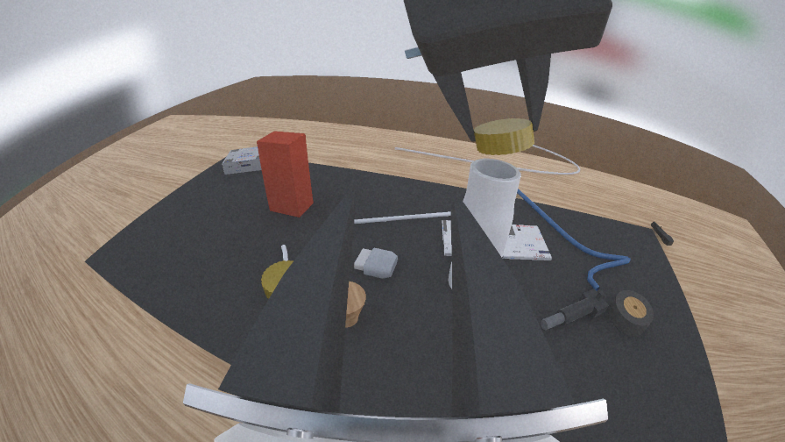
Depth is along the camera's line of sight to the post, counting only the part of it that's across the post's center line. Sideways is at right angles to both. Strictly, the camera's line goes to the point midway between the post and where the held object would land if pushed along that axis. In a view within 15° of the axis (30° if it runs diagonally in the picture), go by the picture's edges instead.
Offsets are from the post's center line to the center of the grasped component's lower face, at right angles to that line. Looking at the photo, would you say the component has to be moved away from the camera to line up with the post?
No

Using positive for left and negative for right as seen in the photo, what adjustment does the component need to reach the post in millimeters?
+3.6 mm

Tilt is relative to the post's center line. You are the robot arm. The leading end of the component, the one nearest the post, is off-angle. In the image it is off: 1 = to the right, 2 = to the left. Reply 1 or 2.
1

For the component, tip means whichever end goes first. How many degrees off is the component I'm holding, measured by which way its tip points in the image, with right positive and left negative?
18.4°

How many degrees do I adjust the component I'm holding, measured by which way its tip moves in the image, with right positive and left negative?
-18.4°
